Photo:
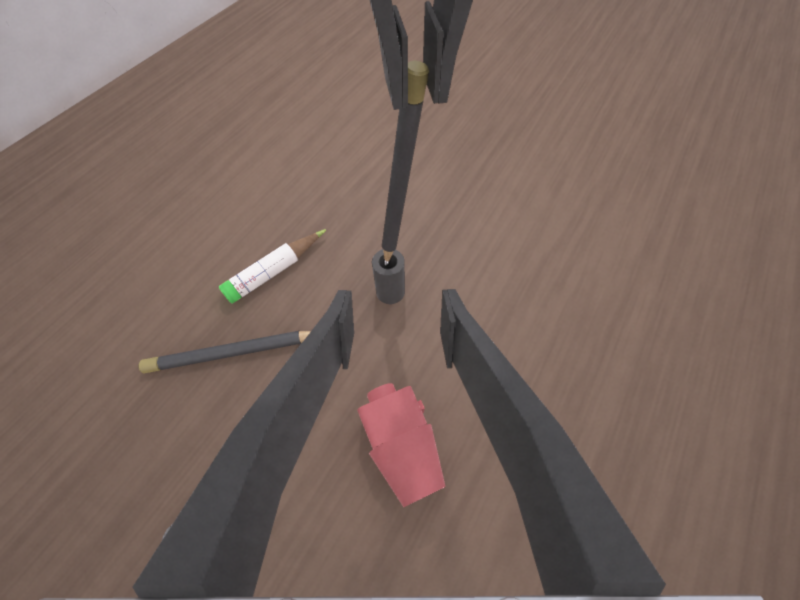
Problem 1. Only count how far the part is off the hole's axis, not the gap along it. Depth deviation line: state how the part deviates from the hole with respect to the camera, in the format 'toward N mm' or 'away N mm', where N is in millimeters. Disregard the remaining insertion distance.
toward 2.4 mm
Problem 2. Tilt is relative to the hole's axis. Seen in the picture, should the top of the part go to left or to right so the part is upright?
left
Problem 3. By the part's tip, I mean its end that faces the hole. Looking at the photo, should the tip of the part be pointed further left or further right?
It should be pointed further right.
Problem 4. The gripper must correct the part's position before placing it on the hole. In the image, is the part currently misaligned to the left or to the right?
To the left
